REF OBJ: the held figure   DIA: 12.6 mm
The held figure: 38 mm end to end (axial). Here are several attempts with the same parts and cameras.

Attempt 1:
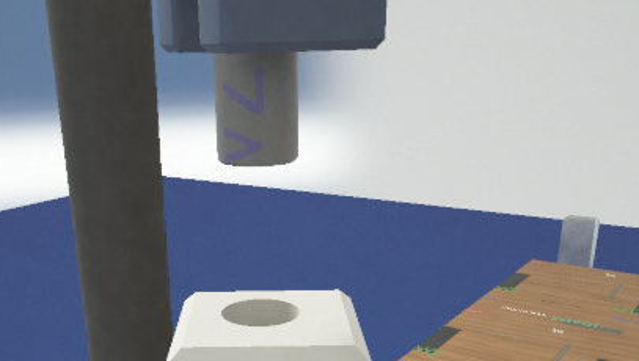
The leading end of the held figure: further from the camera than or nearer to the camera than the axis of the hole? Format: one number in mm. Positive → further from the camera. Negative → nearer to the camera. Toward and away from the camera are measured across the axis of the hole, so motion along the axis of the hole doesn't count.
0.0

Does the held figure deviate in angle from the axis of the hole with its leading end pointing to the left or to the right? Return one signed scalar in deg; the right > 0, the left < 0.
0

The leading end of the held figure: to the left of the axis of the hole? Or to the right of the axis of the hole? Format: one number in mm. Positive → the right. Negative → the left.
0.0

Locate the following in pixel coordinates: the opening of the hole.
(260, 312)

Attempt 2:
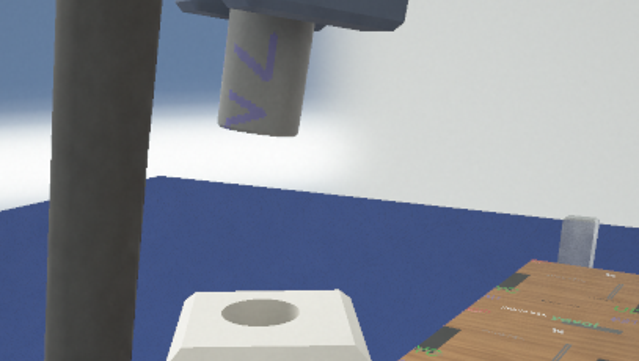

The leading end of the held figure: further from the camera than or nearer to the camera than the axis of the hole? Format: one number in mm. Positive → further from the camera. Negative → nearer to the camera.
0.0

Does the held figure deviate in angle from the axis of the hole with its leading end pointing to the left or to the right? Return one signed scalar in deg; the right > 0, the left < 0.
-9

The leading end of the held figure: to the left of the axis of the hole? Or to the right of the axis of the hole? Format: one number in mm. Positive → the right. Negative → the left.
0.0

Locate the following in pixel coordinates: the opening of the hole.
(260, 312)

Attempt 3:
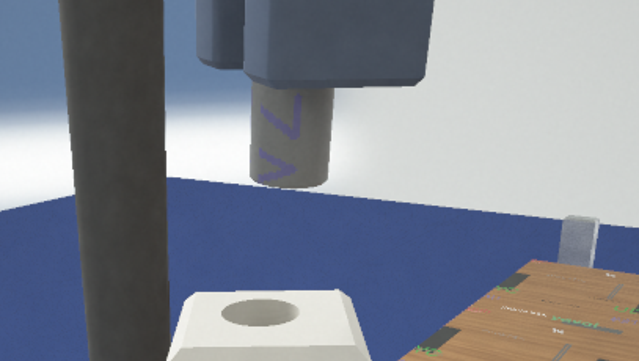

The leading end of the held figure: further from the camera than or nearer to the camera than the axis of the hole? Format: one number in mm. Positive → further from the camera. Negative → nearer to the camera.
1.8

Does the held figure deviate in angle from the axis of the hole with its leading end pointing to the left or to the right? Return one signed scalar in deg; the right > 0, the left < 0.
-3

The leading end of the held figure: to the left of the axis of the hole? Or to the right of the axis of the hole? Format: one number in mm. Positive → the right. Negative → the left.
4.8

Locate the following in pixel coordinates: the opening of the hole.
(260, 312)

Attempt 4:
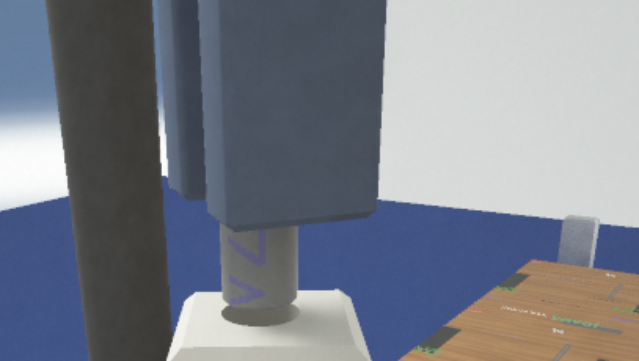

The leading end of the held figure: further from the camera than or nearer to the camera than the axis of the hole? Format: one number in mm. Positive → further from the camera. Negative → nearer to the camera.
0.1

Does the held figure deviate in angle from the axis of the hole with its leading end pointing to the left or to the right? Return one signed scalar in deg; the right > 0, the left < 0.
0

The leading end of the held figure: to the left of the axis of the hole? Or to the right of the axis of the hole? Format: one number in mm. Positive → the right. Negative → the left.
-0.1

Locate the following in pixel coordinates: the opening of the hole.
(260, 312)

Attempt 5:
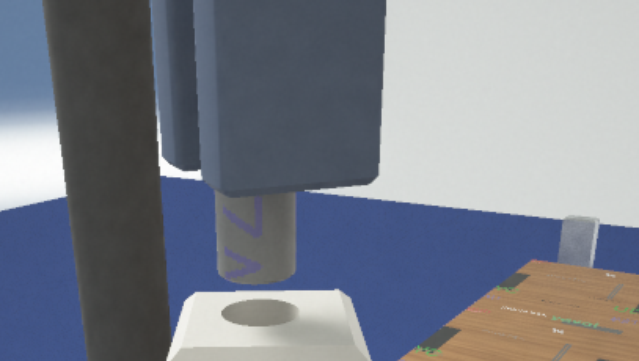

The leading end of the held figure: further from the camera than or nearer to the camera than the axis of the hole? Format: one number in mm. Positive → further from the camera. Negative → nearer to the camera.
-2.5

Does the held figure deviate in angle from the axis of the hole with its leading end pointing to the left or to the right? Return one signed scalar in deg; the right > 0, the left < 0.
0

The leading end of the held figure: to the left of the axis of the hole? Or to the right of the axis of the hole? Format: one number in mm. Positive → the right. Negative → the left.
-0.5

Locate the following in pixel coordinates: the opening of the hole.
(260, 312)

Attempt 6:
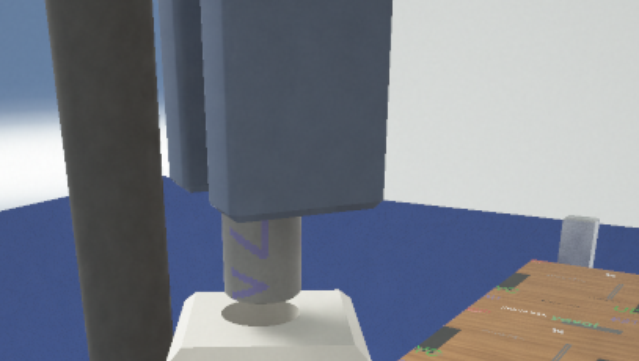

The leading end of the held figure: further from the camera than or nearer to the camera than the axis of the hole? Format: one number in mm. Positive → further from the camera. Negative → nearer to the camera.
-1.9

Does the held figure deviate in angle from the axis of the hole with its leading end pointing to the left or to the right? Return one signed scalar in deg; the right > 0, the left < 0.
0

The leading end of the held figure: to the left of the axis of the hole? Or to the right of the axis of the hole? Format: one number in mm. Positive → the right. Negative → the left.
0.4

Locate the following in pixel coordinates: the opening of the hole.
(260, 312)

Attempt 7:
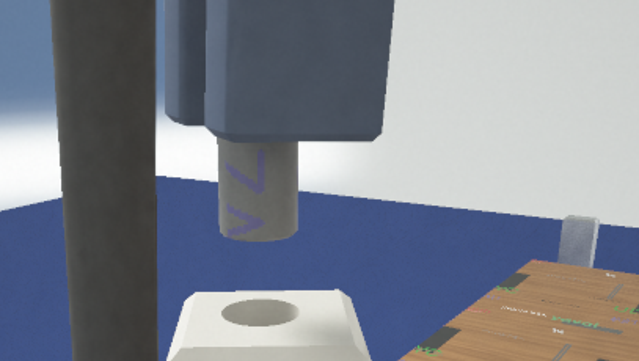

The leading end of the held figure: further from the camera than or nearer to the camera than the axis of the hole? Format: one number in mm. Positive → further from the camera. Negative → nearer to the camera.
-0.2

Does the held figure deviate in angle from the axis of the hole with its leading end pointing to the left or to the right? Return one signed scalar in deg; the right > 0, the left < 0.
-1

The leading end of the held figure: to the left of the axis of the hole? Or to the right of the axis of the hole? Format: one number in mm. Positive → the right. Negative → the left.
-0.1

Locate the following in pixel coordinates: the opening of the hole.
(260, 312)
